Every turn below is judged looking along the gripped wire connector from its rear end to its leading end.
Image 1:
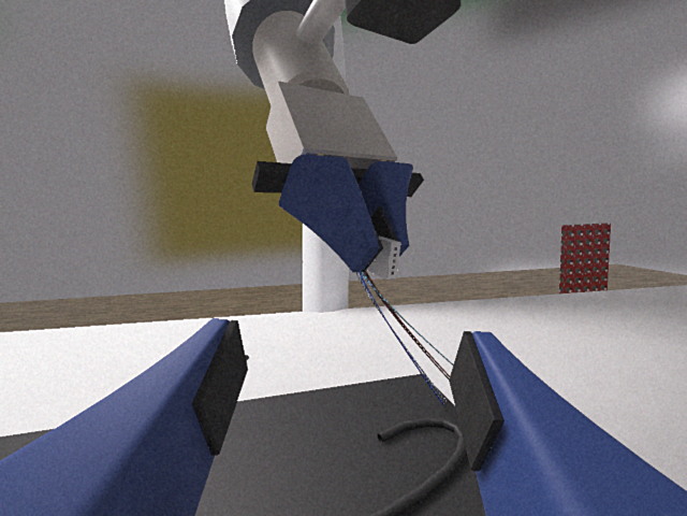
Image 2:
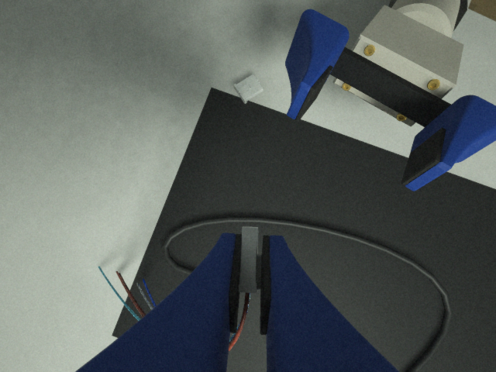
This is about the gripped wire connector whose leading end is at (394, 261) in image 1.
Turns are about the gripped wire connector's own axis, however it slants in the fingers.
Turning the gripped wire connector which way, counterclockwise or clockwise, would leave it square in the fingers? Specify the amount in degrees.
3 degrees clockwise
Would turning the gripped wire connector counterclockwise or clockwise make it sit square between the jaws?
clockwise
